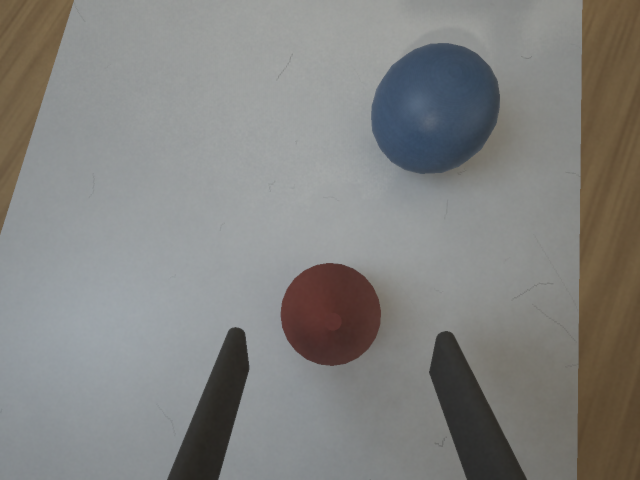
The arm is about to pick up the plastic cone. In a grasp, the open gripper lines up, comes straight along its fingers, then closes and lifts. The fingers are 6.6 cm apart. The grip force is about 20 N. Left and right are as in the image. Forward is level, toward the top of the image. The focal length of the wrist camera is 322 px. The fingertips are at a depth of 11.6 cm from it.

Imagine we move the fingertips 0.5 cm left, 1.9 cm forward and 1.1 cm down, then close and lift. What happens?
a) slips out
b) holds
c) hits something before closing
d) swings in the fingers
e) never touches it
b

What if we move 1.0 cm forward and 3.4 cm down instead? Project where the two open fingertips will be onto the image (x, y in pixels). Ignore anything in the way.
(266, 314) and (406, 317)

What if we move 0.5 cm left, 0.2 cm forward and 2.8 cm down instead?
(251, 333) and (398, 336)

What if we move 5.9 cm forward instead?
(253, 192) and (422, 193)
